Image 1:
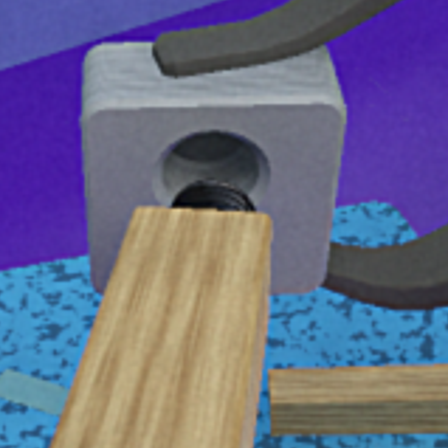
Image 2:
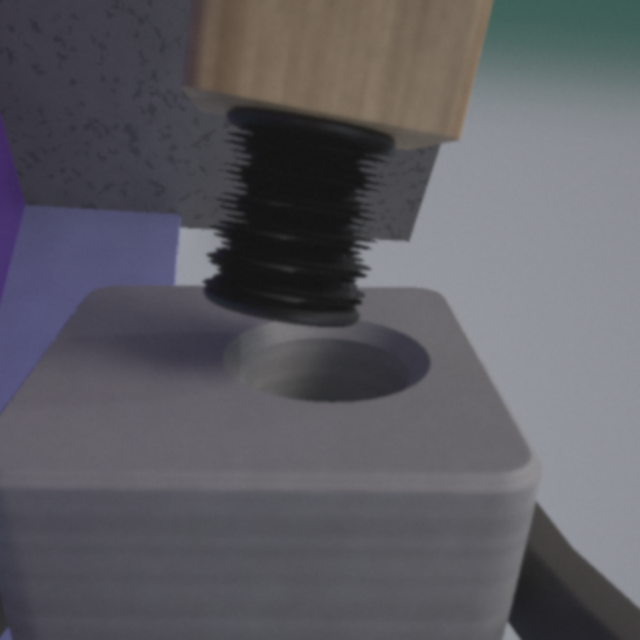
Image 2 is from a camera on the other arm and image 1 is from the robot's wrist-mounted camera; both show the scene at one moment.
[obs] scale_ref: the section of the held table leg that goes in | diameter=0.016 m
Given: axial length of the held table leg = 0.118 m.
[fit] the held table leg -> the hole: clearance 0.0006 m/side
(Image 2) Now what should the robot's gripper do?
Tilt the held table leg's back end 9° left and 11° closer to the camera, pivoting on its tip. Move the held table leg 4.6 mm right. Then slide it straight in.
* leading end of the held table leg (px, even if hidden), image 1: (213, 217)
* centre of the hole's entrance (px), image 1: (211, 179)
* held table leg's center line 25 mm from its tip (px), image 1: (195, 297)
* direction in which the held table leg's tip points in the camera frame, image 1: [0.19, -0.50, 0.85]
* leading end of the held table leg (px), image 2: (280, 308)
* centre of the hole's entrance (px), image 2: (326, 354)
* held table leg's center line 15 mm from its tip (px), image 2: (309, 144)
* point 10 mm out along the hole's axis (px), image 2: (330, 256)
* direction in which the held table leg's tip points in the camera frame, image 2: [-0.17, 0.93, 0.34]
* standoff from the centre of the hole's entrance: 4.9 mm
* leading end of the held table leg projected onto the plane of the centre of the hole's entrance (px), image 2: (280, 355)
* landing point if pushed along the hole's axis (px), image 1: (211, 199)
